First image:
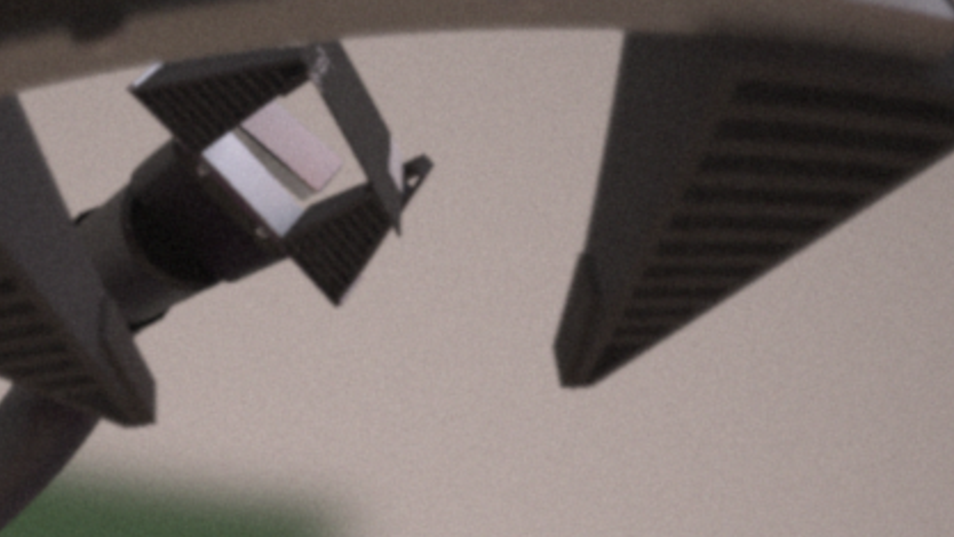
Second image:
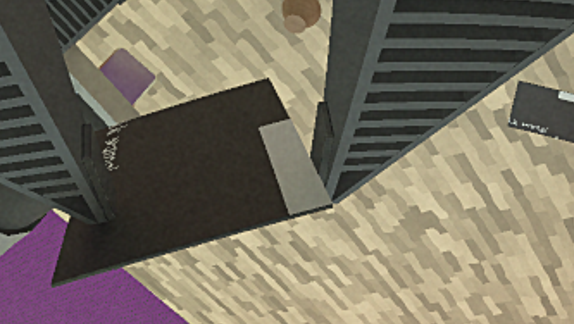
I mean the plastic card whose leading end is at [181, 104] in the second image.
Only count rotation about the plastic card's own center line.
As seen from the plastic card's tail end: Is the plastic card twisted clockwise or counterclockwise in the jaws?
counterclockwise
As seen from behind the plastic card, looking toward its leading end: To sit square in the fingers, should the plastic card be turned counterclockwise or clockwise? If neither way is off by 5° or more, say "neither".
clockwise
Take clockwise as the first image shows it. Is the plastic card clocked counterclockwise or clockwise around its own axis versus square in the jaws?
clockwise
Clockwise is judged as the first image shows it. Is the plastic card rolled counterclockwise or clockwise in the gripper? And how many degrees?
12° clockwise
